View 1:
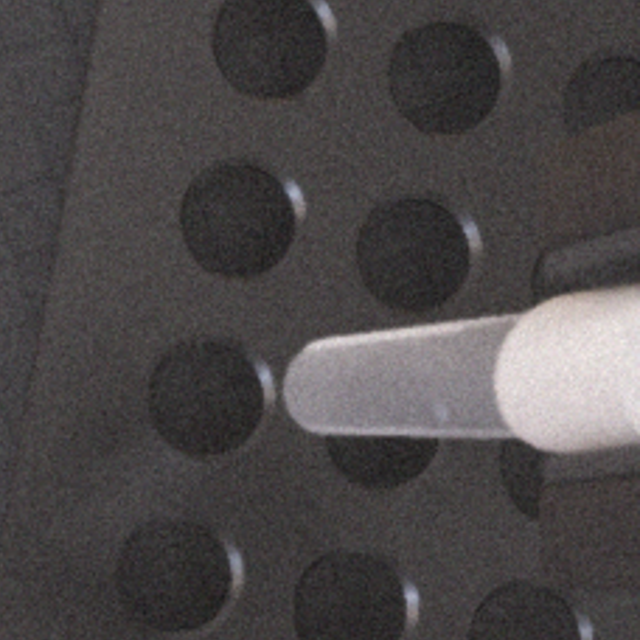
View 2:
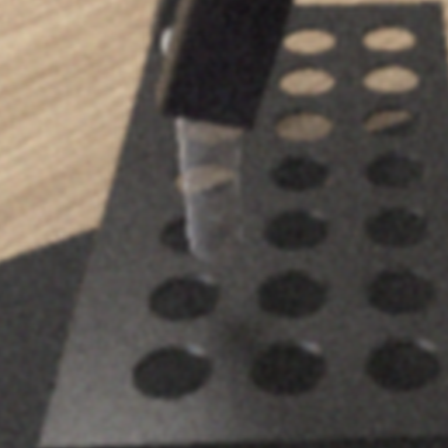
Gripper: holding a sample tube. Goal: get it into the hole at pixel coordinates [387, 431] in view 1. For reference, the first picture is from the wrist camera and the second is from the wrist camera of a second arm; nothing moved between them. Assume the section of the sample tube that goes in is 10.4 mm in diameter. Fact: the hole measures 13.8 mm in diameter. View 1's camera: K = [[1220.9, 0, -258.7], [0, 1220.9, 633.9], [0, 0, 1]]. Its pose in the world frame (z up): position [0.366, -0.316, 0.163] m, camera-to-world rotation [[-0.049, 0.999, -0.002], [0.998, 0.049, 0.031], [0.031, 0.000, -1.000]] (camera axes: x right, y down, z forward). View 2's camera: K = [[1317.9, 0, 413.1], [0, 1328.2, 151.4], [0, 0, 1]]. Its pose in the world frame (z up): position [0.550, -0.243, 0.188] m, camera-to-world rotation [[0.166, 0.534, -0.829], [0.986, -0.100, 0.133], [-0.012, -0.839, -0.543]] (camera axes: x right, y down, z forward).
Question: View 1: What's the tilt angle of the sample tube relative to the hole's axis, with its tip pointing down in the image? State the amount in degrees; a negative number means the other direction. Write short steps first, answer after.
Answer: Tip at [325, 386]
30 mm back along its center line: [502, 377]
If it were straight, that would be at [501, 316]
The difference has a component of 57.7 px down in the image
At about 11.5 px/mm, that's 57.7 / 11.5 = 5.0 mm
Its back end leans asin(5.0 / 30) = 10° that way, so its tip points up in the image
Answer: -10
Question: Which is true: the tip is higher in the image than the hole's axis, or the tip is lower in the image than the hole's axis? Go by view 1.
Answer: Higher
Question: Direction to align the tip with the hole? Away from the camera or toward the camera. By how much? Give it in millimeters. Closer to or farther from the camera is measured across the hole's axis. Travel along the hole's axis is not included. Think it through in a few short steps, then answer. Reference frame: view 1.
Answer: View 1: tip at [325, 386], hole at [387, 431]
View 2: tip at [217, 246], hole at [293, 293]
Let g be the gap along the axis, d the offset away from view 1's camera, and s the offset downward in view 1
s ≈ -7.2 mm
In view 1 it looks -4.6 mm out along the axis: 0.51 g + 0.86 d + 0.04 s = -4.6
In view 2 it looks 10.6 mm out along the axis: 0.78 g + 0.26 d - 0.57 s = 10.6
Solving: g = 12.5 mm, d = -12.4 mm
Answer: Away, 12.4 mm
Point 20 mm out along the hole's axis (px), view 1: [493, 399]
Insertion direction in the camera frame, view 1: [-0.03, 0.00, 1.00]
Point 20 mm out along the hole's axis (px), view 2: [287, 213]
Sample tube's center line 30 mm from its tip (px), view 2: [207, 133]
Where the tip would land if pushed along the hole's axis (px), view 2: [223, 295]
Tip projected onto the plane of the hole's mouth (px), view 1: [273, 407]
